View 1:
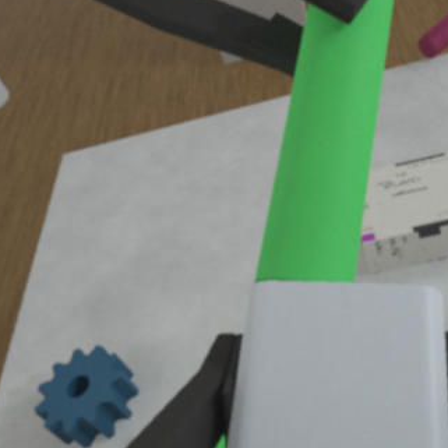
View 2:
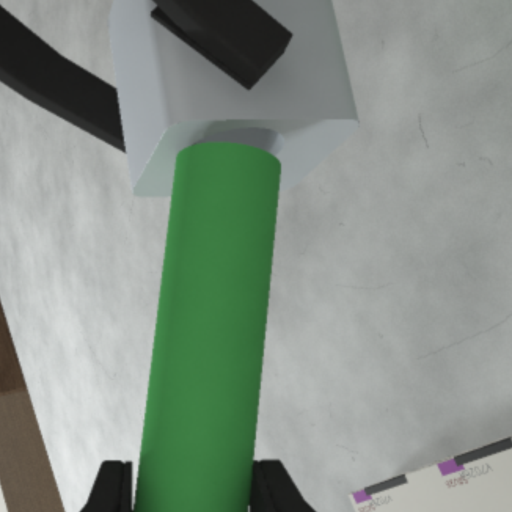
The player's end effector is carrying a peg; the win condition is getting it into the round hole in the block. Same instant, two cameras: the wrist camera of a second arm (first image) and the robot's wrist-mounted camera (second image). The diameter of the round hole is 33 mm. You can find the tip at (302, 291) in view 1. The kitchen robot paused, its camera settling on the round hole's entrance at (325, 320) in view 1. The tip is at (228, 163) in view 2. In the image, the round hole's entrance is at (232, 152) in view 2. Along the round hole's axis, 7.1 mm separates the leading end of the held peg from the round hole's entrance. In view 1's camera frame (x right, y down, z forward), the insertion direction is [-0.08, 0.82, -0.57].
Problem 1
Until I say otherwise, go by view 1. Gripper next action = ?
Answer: Swing the peg's rear end 5° to the left and 15° away from the viewer, pivoting on its tip. Shift the peg 7.8 mm to the right and 4.6 mm away from the viewer. Then guide it straight in.
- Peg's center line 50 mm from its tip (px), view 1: (326, 151)
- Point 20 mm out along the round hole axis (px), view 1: (328, 264)
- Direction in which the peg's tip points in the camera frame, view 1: [-0.16, 0.92, -0.35]
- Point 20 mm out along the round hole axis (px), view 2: (243, 211)
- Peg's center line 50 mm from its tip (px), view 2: (210, 326)
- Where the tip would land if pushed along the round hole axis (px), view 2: (224, 142)
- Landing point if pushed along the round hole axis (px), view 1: (301, 312)
